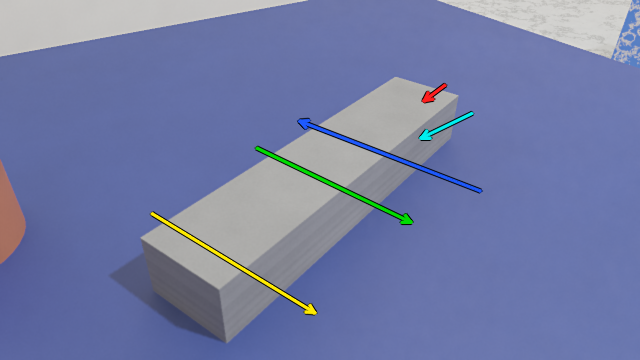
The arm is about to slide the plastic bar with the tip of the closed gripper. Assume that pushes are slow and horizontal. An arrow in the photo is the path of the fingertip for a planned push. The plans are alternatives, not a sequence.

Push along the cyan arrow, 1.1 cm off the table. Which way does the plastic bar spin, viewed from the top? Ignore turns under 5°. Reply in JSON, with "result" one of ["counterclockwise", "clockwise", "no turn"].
{"result": "no turn"}

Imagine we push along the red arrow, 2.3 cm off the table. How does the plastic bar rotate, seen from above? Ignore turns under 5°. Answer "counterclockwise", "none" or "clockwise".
none
